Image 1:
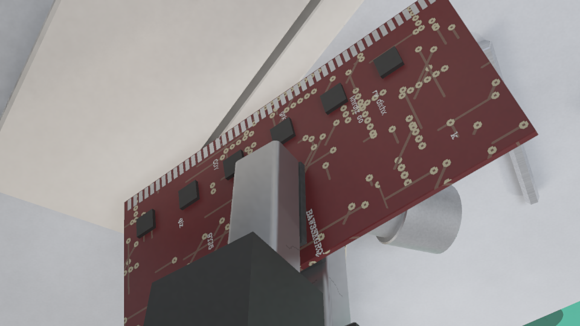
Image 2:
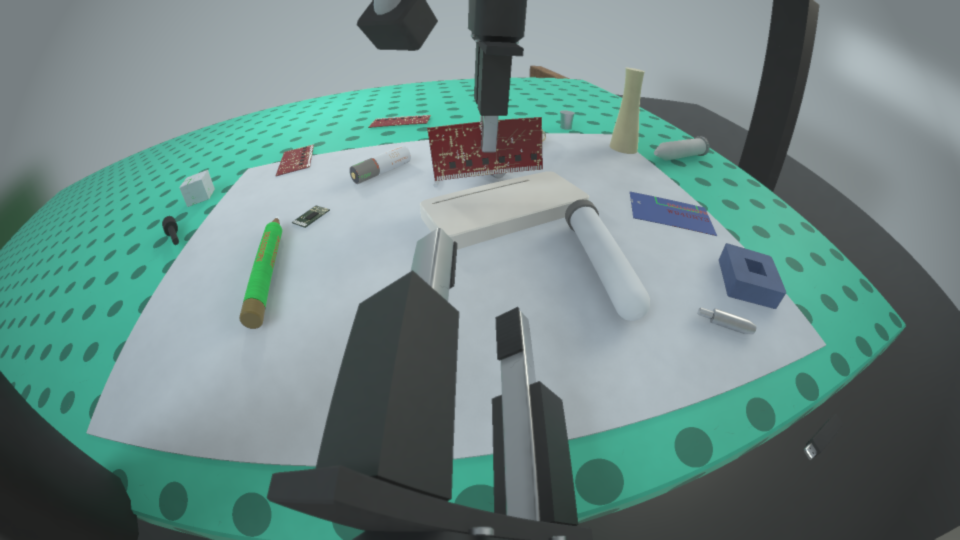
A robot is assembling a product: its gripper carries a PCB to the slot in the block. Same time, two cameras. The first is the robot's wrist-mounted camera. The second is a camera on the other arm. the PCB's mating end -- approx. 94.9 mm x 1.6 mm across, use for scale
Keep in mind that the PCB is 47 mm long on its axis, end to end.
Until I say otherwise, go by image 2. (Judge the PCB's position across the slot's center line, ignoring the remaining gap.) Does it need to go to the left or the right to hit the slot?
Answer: left
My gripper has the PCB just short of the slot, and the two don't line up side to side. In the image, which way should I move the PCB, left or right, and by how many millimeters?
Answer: Left, 5 mm
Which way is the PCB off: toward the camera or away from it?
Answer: Away from the camera, 3 mm.
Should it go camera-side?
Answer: Yes.
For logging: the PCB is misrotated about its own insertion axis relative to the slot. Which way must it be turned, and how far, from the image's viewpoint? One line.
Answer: counterclockwise 20 degrees
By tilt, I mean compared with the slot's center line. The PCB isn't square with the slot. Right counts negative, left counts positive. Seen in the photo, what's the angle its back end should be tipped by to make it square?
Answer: -4°
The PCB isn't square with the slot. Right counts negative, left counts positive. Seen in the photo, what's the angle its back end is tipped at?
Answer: 4°
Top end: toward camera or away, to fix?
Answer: toward
